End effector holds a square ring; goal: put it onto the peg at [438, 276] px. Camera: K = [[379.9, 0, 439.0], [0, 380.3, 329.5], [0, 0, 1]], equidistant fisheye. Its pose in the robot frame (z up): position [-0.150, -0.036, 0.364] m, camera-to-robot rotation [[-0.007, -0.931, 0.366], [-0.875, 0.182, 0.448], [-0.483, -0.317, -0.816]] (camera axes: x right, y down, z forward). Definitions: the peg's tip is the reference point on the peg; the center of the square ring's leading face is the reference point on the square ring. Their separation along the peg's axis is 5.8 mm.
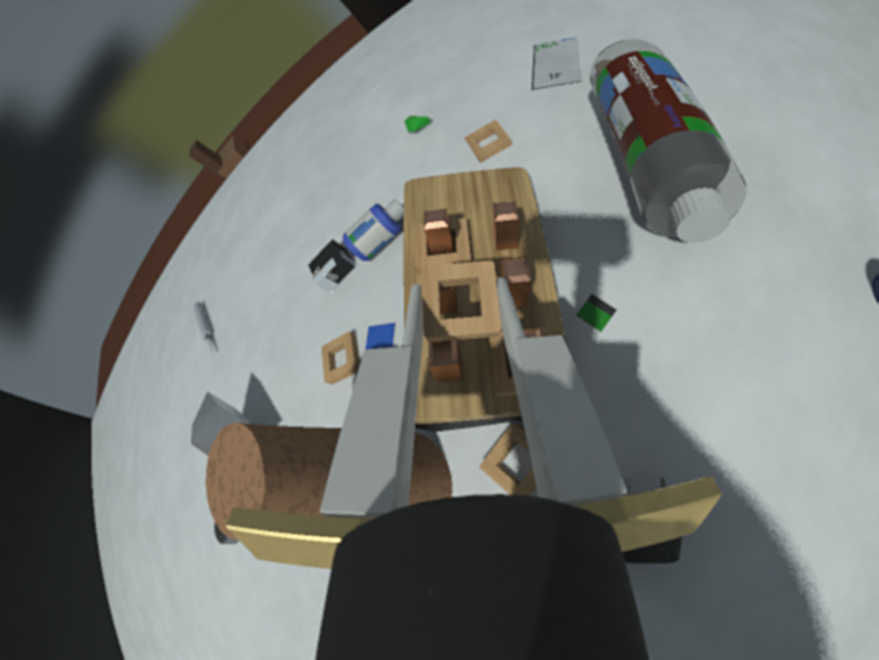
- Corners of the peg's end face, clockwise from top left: (429, 269), (446, 267), (447, 283), (429, 285)
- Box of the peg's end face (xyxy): [429, 267, 447, 285]
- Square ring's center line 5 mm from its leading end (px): (460, 300)
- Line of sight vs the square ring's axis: 18°
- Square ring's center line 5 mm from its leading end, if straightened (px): (459, 298)
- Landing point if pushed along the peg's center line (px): (461, 309)
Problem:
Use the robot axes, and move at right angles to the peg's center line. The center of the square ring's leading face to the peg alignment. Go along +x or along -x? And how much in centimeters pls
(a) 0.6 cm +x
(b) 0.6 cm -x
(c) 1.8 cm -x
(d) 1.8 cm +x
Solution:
d
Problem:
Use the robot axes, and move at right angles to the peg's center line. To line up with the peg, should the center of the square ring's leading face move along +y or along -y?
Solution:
+y
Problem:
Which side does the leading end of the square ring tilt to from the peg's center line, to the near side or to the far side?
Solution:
Far side
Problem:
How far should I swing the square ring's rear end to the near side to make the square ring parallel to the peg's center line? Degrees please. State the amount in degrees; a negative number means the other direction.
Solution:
-8
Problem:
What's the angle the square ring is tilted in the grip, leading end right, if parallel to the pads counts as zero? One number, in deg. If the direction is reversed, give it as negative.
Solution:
1
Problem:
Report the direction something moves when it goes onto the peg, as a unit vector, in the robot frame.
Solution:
[-0.02, 0.35, -0.93]
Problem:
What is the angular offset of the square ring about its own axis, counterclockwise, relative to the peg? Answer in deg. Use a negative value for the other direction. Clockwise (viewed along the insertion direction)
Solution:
0
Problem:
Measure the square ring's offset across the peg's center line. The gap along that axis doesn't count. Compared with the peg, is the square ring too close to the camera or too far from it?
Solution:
Too close
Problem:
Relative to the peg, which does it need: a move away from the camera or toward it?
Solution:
away
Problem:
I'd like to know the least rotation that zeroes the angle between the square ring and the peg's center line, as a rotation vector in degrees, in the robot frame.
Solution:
[-3, 8, 3]
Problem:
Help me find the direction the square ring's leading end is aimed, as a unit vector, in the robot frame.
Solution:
[0.12, 0.39, -0.91]
